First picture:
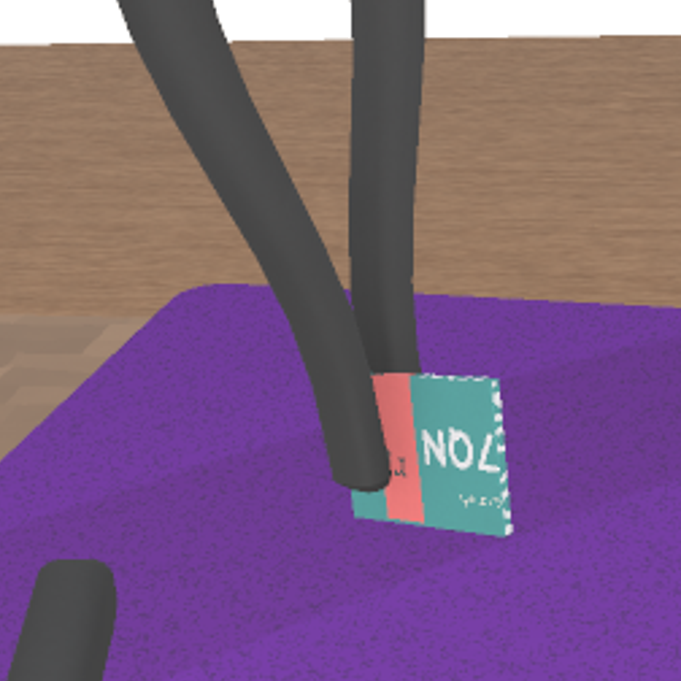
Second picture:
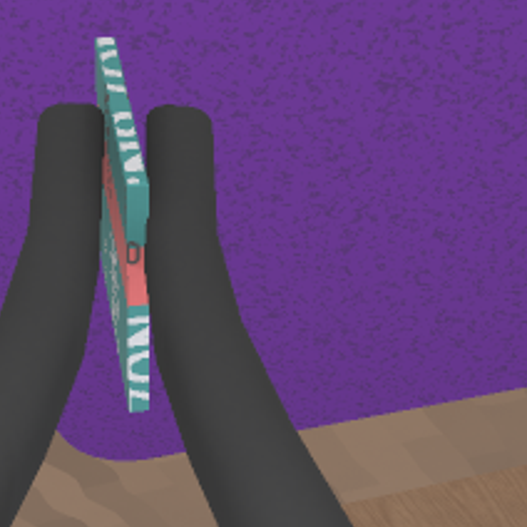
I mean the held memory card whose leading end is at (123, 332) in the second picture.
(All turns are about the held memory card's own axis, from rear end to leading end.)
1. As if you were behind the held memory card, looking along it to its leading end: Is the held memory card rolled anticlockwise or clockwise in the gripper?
anticlockwise
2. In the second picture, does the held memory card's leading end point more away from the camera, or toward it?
away
